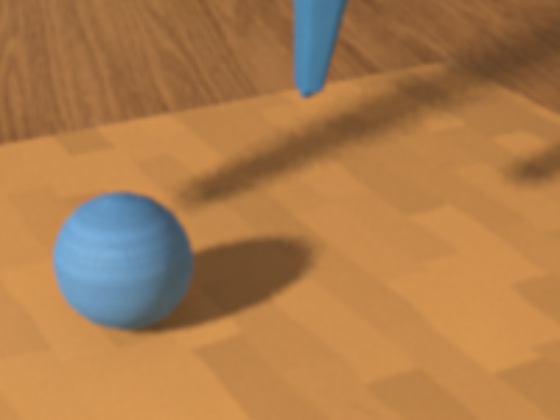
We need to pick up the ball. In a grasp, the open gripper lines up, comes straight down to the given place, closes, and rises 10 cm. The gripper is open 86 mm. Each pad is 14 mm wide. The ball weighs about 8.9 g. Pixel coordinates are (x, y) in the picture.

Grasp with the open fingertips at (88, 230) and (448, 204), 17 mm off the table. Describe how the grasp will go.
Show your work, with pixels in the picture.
Way in: a finger hits the ball at (83, 209).
Answer: A finger hits the ball on the way in.
